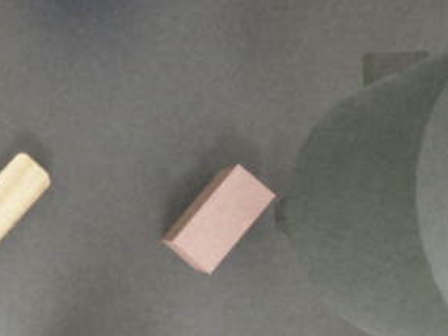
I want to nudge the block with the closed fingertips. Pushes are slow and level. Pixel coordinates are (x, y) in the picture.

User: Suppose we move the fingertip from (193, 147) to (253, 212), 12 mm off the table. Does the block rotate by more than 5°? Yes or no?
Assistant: Yes
